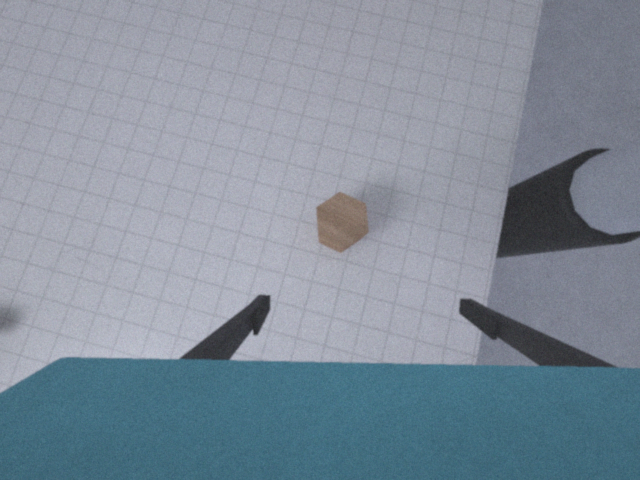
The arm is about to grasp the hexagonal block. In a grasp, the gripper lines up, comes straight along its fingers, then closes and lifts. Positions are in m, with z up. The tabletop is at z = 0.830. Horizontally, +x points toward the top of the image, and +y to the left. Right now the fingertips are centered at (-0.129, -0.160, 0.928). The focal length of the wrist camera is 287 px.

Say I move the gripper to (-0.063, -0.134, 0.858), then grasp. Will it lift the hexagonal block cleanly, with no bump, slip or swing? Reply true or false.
true

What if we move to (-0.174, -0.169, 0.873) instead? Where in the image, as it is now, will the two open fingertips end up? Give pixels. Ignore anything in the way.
(293, 357) and (439, 360)

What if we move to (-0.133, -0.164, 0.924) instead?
(278, 308) and (461, 311)

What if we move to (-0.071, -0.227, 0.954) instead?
(391, 193) and (601, 197)

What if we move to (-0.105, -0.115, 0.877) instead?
(223, 266) and (365, 268)
